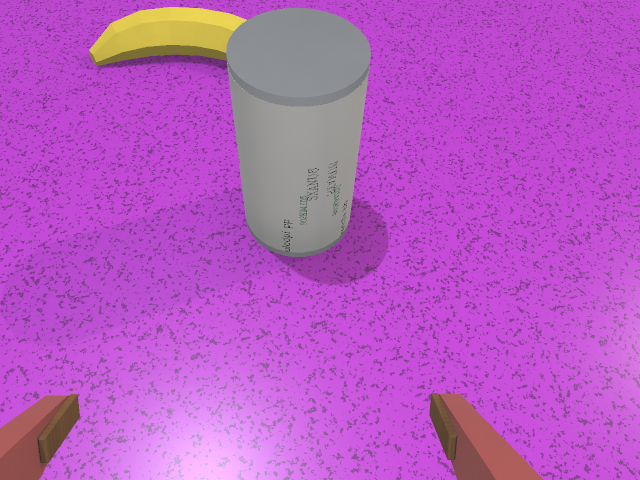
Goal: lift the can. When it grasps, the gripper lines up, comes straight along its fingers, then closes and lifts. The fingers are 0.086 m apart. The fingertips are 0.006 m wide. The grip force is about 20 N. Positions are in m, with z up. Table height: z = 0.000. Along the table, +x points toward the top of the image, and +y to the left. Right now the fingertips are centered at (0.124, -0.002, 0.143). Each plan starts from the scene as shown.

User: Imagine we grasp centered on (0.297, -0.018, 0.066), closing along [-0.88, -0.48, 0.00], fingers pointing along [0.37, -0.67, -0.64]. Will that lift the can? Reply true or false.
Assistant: true

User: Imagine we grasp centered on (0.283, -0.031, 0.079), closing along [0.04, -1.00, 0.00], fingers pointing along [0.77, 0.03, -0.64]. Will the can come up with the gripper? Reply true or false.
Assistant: false

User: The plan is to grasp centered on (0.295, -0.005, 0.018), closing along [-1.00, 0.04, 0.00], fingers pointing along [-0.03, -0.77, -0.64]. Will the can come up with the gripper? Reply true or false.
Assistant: true
